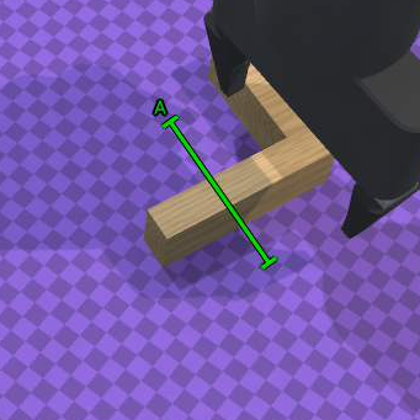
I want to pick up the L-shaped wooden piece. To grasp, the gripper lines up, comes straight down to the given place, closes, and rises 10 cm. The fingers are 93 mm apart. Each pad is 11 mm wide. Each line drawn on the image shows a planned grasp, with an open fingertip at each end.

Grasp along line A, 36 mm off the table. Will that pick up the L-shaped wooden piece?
No
